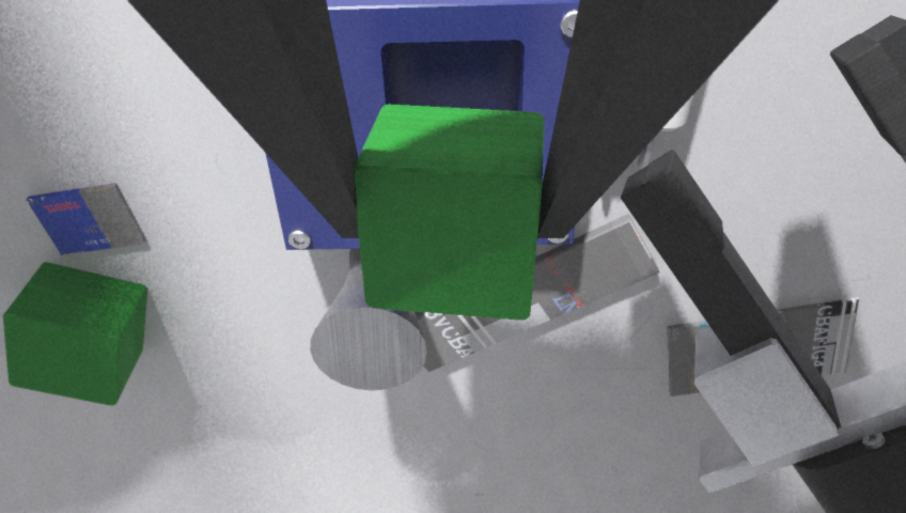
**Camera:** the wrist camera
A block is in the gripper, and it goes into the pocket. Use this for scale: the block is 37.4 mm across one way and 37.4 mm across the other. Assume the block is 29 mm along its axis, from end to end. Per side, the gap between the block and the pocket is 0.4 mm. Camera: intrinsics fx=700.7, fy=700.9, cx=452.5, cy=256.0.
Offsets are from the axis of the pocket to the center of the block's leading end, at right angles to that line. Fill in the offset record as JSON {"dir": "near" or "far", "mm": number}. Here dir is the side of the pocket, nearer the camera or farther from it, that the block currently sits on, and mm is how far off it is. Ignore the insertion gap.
{"dir": "far", "mm": 1.7}
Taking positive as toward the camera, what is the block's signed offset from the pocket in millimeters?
-1.7 mm
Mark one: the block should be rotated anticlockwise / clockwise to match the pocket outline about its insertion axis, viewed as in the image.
anticlockwise
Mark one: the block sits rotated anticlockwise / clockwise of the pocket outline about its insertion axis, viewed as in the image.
clockwise
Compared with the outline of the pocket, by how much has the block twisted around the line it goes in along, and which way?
Clockwise, 2°.
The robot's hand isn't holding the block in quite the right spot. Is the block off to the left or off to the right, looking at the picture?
It's off to the right.
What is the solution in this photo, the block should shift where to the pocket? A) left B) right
A
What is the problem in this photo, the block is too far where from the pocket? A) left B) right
B
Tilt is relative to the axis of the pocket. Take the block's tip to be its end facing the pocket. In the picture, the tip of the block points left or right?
right
